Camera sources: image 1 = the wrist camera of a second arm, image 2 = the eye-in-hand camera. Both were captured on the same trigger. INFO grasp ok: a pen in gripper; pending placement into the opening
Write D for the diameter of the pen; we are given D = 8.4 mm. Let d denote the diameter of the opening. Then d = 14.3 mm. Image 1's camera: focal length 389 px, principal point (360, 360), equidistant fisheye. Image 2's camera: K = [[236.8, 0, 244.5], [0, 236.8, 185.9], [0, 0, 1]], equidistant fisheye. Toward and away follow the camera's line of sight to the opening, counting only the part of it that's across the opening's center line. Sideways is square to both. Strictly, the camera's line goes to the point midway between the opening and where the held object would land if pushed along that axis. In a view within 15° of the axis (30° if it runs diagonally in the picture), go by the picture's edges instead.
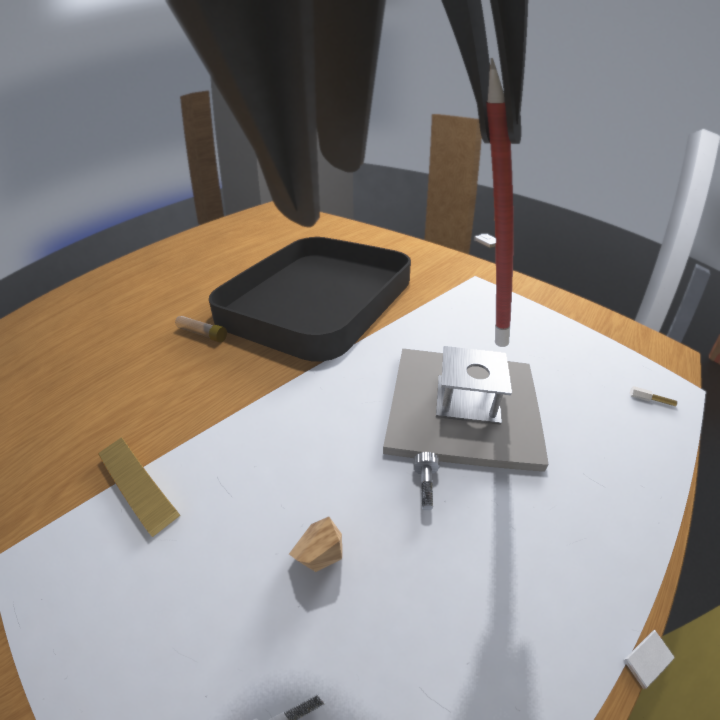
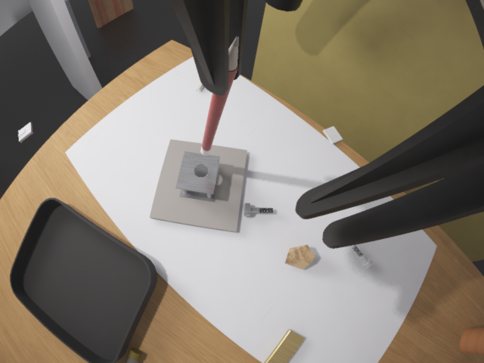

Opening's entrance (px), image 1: (478, 371)
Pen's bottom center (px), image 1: (501, 343)
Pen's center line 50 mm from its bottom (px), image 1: (504, 267)
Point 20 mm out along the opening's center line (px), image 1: (484, 344)
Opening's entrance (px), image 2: (201, 170)
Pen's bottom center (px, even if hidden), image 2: (205, 151)
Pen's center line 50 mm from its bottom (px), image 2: (210, 131)
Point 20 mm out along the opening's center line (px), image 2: (200, 161)
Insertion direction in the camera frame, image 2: [-0.11, 0.36, 0.93]
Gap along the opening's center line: 24.6 mm
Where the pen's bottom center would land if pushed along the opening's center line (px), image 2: (206, 163)
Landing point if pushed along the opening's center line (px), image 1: (493, 376)
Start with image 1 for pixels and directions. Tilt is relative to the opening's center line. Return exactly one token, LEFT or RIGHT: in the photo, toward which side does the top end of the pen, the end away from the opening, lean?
LEFT
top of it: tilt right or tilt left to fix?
right
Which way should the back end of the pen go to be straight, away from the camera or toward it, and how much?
Away from the camera, 11 degrees.
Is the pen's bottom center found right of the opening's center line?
Yes
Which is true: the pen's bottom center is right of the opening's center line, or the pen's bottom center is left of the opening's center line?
Right
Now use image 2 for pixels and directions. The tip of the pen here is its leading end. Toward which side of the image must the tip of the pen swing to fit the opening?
Right
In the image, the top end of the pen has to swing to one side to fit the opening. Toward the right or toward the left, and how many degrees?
Toward the left, 5°
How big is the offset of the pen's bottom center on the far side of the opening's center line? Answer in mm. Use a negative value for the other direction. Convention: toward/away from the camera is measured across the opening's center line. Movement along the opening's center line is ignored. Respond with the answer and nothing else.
7.7
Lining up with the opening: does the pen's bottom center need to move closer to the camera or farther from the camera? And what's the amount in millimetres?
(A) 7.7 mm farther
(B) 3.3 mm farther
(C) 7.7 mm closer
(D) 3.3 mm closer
C
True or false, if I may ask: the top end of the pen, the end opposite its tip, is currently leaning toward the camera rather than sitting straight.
True
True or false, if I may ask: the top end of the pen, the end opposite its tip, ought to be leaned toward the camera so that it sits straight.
False
